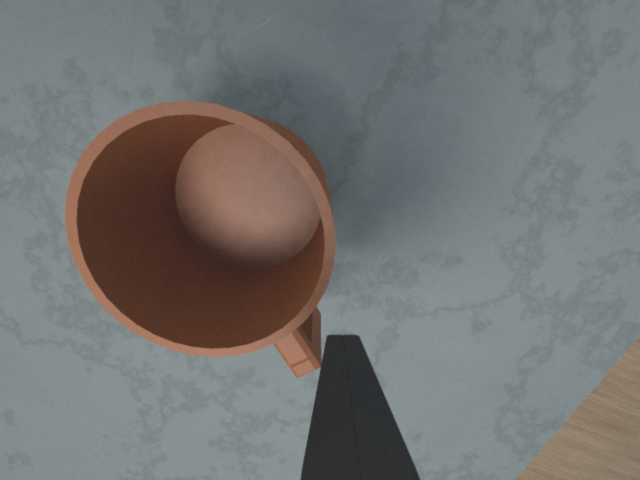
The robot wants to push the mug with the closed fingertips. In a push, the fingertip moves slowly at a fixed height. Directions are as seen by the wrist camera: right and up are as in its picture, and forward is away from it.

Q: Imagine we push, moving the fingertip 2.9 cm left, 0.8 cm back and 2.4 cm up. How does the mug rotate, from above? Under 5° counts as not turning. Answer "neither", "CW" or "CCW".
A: neither
